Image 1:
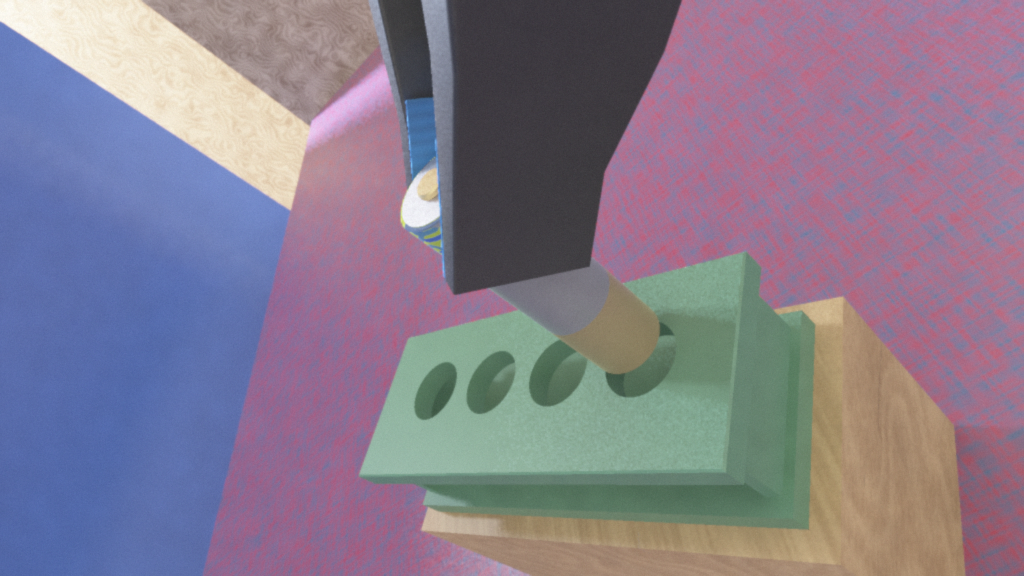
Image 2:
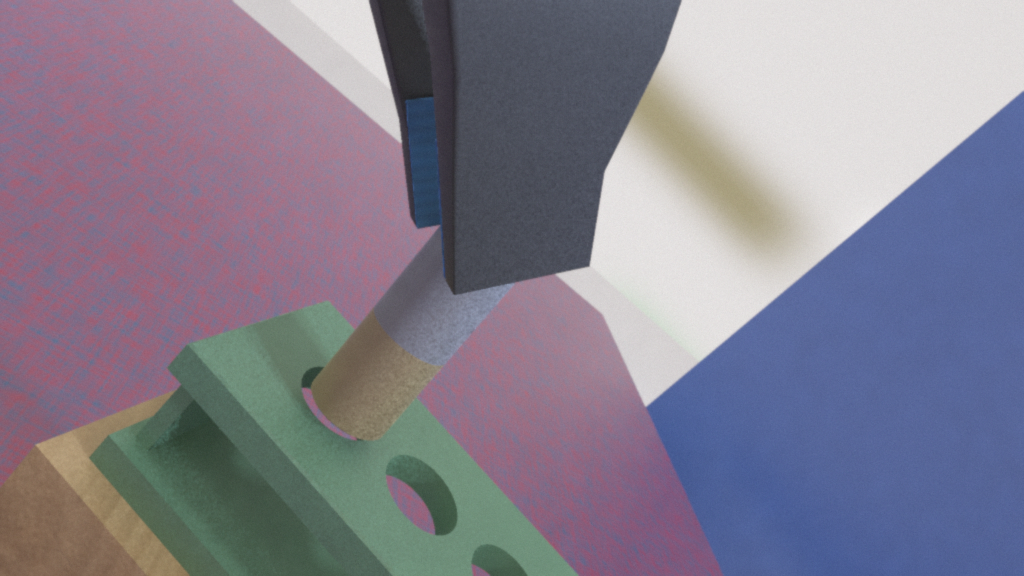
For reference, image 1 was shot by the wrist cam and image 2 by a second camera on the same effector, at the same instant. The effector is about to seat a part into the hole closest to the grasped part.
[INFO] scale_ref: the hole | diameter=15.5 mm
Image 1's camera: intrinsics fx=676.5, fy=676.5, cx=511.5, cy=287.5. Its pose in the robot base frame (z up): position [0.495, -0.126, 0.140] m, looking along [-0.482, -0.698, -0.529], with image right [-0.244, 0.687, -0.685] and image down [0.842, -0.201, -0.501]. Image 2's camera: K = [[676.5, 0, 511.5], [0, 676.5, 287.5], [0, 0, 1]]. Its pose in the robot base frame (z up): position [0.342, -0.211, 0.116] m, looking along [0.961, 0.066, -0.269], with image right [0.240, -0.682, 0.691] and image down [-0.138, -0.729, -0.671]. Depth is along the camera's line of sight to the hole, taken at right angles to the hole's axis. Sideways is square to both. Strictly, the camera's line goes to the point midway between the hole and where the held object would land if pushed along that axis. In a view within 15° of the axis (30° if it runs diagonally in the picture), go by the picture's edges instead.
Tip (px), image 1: (626, 338)
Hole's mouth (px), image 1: (639, 358)
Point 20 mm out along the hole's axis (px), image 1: (568, 304)
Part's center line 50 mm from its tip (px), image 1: (434, 187)
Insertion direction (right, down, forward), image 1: [0.68, 0.50, 0.53]
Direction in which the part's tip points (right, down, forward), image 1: [0.63, 0.47, 0.62]
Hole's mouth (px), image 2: (340, 402)
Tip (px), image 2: (348, 408)
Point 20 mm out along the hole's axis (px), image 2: (419, 323)
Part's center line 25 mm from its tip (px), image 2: (444, 294)
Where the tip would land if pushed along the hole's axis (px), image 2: (339, 417)
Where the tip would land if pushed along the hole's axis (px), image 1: (633, 344)
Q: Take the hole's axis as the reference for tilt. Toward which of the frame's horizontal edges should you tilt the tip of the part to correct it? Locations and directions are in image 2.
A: Toward the top edge
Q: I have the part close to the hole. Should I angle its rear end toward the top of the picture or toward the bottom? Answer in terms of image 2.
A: Bottom
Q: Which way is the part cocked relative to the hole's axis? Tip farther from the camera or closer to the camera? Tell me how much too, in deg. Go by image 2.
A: Closer, 4°
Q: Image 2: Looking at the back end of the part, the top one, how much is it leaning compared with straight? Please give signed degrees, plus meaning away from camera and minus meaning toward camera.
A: +4°
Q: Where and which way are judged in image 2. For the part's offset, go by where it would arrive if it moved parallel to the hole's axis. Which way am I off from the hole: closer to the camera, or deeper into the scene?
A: Closer to the camera.
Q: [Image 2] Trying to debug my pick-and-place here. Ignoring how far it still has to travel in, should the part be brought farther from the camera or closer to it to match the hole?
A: Farther
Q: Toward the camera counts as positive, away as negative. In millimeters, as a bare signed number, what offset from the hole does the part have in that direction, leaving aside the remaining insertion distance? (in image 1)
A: -4
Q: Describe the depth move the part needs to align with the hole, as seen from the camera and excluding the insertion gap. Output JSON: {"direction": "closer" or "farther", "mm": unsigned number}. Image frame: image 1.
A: {"direction": "closer", "mm": 4}
